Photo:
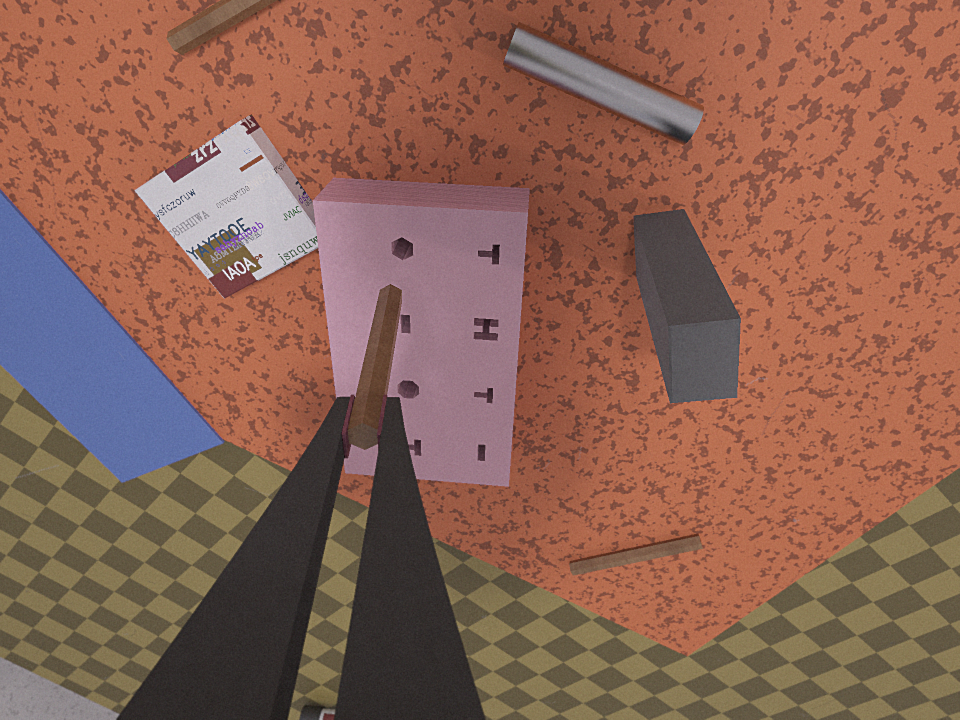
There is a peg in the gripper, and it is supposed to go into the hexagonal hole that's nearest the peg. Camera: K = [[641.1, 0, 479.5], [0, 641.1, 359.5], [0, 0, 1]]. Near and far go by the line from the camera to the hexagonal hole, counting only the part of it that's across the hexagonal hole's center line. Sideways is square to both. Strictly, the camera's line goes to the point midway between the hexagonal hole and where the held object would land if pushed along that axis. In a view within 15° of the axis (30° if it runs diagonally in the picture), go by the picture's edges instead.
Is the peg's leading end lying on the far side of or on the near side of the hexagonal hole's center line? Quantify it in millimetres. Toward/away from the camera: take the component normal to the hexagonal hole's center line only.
far side, 0.5 mm
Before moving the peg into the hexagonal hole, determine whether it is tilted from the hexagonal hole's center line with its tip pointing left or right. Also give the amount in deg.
left, 6°
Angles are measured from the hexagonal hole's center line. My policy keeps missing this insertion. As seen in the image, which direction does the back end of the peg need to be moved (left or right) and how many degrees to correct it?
Left, 6 degrees
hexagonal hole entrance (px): [402, 248]
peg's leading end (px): [391, 295]
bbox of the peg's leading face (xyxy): [379, 284, 402, 305]
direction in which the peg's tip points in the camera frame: [-0.03, -0.55, 0.84]
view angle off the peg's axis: 28°
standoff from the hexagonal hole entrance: 31.4 mm
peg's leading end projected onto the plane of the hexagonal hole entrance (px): [409, 253]
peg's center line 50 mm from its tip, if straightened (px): [348, 390]
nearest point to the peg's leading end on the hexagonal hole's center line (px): [382, 289]
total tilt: 7°
